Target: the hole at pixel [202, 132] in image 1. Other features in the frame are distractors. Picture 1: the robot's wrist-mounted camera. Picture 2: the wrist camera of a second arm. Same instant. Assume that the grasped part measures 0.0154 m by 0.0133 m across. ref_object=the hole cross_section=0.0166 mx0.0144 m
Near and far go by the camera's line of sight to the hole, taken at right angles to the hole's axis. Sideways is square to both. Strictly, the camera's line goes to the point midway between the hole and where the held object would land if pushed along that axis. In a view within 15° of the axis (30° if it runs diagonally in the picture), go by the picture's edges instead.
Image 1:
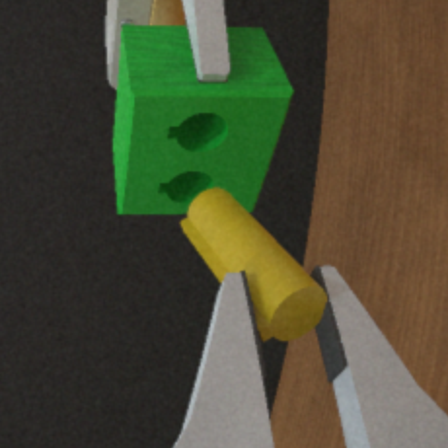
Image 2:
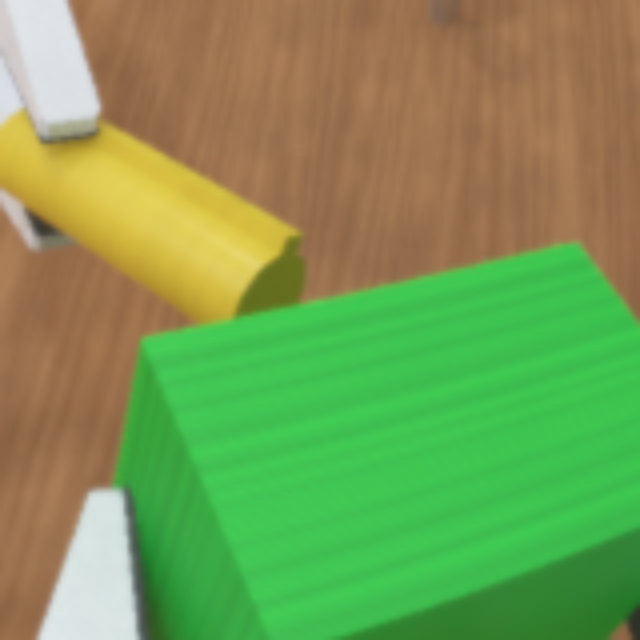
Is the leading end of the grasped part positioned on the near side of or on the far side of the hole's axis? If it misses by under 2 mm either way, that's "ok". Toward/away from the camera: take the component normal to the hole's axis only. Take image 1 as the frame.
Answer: far side

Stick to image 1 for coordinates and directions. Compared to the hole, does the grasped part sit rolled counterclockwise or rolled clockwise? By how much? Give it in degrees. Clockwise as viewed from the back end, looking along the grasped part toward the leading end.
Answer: counterclockwise, 23 degrees

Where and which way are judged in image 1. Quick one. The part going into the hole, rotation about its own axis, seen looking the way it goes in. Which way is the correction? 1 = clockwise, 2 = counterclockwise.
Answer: 1

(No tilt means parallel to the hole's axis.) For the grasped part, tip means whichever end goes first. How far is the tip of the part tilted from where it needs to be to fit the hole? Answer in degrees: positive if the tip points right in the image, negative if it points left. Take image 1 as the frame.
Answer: -17°

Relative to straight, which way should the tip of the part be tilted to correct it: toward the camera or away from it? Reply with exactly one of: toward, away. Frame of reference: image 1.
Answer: toward

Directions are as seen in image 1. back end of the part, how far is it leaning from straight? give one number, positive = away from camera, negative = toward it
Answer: -19°

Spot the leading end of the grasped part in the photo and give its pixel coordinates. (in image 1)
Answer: [211, 211]

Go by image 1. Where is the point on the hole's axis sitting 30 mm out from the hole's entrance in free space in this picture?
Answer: [222, 219]

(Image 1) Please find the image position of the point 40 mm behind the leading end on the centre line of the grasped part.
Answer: [284, 296]

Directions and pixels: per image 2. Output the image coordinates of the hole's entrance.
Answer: [236, 434]

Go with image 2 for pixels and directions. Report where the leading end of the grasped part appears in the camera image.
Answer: [269, 302]

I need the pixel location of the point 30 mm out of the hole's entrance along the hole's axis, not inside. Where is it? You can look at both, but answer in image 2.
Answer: [142, 236]

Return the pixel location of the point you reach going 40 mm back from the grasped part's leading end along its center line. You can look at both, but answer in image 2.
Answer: [53, 167]

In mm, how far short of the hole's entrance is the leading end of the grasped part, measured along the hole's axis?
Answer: 17.6 mm

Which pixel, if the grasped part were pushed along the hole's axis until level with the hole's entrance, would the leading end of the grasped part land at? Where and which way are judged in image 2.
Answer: [332, 419]

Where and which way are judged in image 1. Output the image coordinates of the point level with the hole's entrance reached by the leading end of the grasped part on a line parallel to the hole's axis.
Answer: [200, 163]
